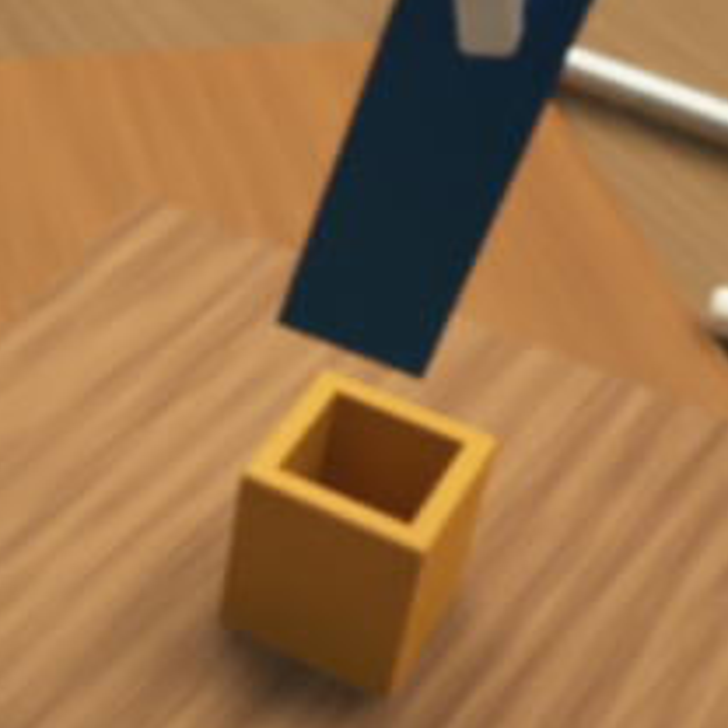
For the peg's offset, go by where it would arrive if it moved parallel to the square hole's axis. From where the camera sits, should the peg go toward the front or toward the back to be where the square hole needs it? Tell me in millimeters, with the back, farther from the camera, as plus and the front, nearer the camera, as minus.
+12 mm
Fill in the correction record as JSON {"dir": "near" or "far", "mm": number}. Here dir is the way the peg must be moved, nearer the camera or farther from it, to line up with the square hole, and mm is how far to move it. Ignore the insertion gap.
{"dir": "far", "mm": 12}
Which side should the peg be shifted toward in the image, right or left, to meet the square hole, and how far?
Right, 4 mm
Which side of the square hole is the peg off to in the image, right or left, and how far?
Left, 4 mm
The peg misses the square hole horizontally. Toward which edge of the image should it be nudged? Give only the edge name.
right
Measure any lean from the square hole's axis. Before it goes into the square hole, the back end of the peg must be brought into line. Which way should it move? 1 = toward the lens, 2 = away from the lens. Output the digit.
2
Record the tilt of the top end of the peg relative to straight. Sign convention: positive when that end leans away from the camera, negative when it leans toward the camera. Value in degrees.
-2.1°
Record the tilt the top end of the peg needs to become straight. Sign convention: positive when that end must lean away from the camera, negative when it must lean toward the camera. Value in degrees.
2.1°
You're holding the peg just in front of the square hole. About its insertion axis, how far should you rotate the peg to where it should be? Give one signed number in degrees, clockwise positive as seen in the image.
+11.2°
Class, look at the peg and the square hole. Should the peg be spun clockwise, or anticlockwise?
clockwise
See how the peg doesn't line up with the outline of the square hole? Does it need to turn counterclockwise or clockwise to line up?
clockwise
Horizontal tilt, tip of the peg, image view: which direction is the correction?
Right
